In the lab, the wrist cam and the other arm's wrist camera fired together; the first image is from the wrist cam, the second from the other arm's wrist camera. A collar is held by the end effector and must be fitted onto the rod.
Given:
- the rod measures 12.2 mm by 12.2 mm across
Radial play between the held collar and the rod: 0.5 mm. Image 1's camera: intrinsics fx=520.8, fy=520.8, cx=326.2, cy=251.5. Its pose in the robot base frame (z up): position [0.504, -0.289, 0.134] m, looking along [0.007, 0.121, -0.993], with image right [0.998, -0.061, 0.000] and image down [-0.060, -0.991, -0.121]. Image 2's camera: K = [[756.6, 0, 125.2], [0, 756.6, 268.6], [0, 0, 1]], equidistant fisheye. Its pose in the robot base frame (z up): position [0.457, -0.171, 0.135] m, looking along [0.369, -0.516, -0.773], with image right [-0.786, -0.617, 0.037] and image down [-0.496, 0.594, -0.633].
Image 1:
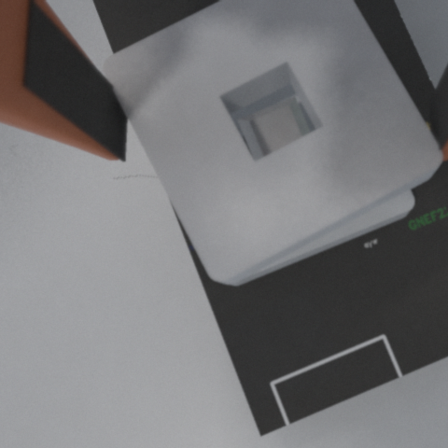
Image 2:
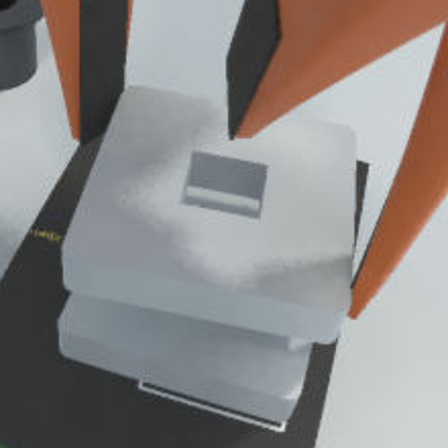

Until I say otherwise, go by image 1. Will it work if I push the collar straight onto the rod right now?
Not yet. Roll the collar 6 deg clockwise, as seen from its tail end. Then slide it straight on.

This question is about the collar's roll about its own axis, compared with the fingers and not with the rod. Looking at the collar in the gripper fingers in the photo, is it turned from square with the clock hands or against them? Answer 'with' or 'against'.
against

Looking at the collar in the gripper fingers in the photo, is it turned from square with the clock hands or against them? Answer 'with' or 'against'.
against
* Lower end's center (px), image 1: x=275, y=128
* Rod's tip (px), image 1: x=277, y=132
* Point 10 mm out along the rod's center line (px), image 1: x=271, y=111
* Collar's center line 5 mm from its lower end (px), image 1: x=273, y=118
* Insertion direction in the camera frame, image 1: [0.00, 0.12, 0.99]
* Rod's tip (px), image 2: x=216, y=227
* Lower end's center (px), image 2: x=218, y=218
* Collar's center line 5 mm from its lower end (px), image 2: x=222, y=198
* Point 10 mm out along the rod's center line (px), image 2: x=224, y=186
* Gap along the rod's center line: 2.2 mm
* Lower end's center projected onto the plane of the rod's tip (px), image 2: x=217, y=227
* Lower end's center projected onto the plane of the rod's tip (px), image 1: x=277, y=132

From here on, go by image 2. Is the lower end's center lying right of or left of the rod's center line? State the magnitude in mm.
Right, 0.1 mm
